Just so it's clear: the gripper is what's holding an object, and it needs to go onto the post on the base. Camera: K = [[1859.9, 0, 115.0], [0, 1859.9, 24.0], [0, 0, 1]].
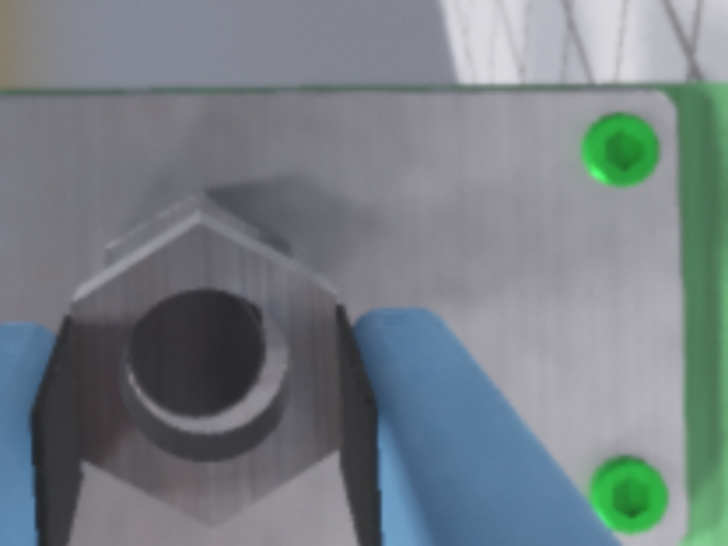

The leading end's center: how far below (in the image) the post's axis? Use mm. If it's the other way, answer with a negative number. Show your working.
Leading end at [205, 352], post at [195, 350]
Gap along the axis ≈ 7.8 mm
Pushed straight on, it lands at [206, 337]
Its miss has a component of 12.4 px toward the top of the picture
Scale that way ≈ 14.56 px/mm
Offset = 12.4 / 14.56 = 0.9 mm
Answer: -0.9

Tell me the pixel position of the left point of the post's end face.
[126, 349]

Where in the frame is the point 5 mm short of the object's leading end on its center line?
[205, 365]

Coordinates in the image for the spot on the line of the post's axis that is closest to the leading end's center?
[193, 365]
